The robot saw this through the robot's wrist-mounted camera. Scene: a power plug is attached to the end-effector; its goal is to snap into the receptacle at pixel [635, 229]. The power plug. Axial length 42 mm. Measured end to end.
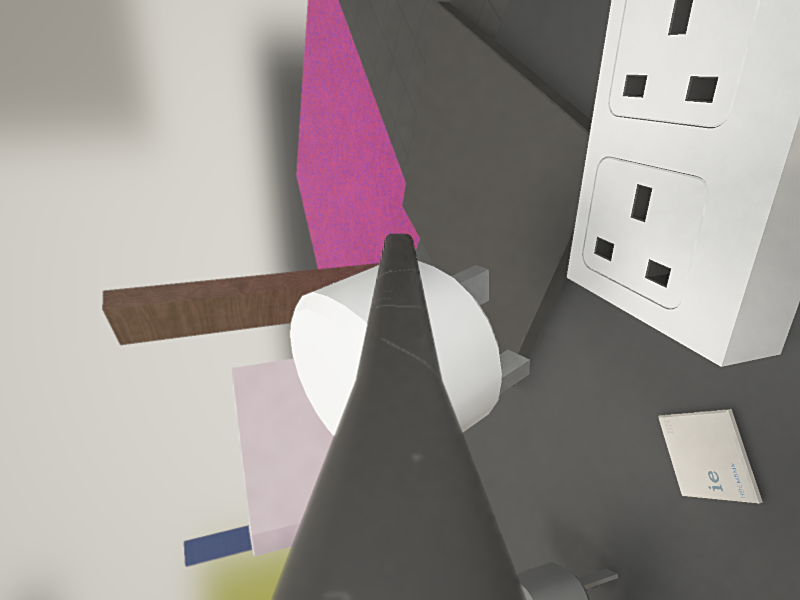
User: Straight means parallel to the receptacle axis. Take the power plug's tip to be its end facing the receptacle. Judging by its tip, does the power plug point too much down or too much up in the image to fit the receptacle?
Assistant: up

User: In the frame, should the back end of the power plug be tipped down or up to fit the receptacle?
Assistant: up

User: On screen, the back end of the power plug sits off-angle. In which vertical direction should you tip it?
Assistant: Up

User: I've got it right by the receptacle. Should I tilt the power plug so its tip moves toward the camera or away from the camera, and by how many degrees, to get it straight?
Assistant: Tip toward the camera, 16°

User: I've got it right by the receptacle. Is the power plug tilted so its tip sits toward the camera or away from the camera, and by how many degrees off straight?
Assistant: Tip away from the camera, 16°

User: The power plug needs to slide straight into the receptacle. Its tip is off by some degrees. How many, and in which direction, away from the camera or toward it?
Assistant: 16 degrees, away from the camera.

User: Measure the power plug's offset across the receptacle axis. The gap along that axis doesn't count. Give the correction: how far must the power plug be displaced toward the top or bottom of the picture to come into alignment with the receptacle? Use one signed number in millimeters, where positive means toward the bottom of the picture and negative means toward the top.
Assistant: -17 mm

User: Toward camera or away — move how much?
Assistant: 8 mm away from the camera.

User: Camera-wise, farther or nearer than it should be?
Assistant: Nearer
